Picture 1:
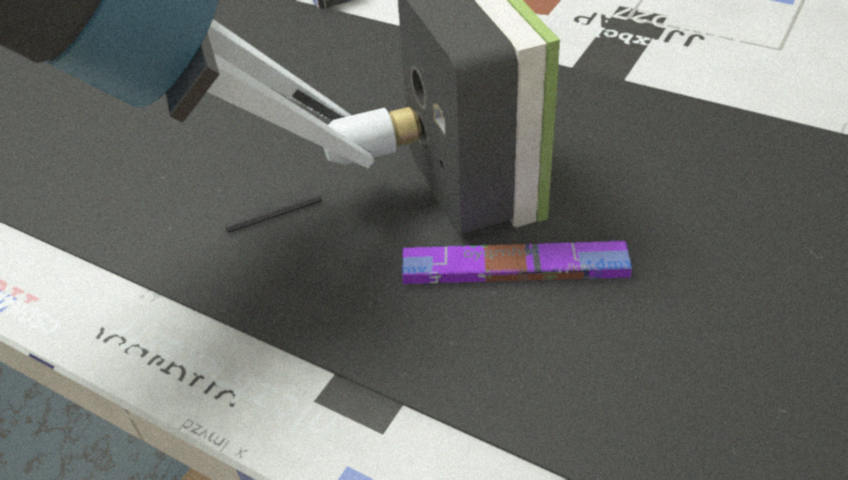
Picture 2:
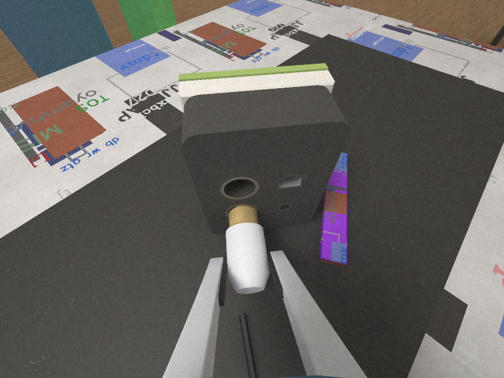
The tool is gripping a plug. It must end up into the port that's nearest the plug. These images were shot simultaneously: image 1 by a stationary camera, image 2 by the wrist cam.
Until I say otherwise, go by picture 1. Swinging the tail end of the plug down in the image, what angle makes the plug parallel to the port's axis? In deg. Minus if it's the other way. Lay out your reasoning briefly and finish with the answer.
Tip at [417, 123]
30 mm back along its center line: [356, 138]
If it were straight, that would be at [357, 139]
The difference has a component of 0.9 px up in the image
At about 2.16 px/mm, that's 0.9 / 2.16 = 0.4 mm
Its tail end leans asin(0.4 / 30) = 1° that way, so its tip points down in the image
Answer: 1
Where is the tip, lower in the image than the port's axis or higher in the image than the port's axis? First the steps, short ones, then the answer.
Tip at [417, 123], port at [421, 132]
Gap along the axis ≈ 2.0 mm
Pushed straight in, it lands at [421, 122]
Its miss has a component of 9.6 px up in the image
Scale that way ≈ 2.11 px/mm
Offset = 9.6 / 2.11 = 4.5 mm
Answer: higher
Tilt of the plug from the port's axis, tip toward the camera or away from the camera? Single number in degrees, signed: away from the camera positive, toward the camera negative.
-1
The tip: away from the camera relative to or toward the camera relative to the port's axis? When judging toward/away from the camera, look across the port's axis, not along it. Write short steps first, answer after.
Picture 1: tip at [417, 123], port at [421, 132]
Picture 2: tip at [242, 209], port at [241, 212]
Let g be the gap along the axis, d the offset away from picture 1's camera, and s the offset downward in picture 1
s ≈ -4.5 mm
In picture 1 it looks 0.9 mm out along the axis: 0.97 g + 0.24 d = 0.9
In picture 2 it looks 0.6 mm across the axis (right is positive): -0.8 d + 0.6 s = 0.6
Solving: g = 1.9 mm, d = -4.1 mm
Answer: toward
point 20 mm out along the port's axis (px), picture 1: [382, 142]
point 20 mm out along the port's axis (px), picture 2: [245, 242]
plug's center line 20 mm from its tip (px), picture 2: [245, 241]
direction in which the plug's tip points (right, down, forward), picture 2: [-0.11, -0.81, 0.57]
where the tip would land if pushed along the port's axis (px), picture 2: [242, 207]
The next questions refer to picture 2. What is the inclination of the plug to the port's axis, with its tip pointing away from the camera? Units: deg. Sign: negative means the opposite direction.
0
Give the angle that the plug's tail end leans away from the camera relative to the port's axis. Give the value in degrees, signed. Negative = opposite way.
0
